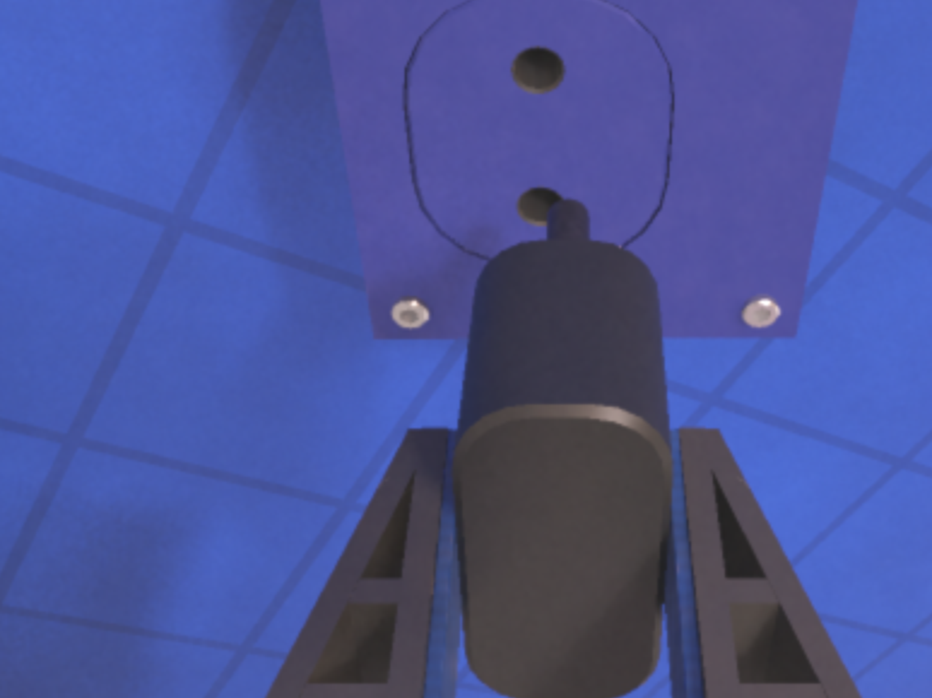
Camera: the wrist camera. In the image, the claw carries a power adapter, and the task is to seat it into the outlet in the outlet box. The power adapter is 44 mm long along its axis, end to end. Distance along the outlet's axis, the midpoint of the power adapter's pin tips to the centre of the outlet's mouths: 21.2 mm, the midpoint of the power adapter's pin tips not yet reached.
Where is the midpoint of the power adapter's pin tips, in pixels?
(568, 292)
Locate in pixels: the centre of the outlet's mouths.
(539, 141)
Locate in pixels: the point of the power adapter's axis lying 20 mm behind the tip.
(565, 403)
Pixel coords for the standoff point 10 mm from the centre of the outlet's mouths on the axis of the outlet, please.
(538, 194)
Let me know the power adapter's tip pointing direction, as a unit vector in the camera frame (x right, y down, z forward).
[0.01, -0.63, 0.78]
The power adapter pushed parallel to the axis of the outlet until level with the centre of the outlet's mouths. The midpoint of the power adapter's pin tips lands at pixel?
(567, 174)
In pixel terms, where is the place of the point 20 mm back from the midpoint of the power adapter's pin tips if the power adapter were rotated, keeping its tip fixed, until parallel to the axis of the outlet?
(568, 428)
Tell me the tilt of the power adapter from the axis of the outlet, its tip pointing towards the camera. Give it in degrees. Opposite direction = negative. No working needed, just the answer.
-10
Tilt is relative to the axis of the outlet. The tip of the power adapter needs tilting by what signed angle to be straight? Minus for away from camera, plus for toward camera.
+10°
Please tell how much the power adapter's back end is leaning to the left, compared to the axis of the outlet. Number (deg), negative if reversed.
+1
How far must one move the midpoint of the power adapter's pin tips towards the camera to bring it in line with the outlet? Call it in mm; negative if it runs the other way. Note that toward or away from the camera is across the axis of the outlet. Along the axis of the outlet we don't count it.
+5
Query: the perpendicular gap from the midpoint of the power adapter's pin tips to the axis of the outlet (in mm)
6
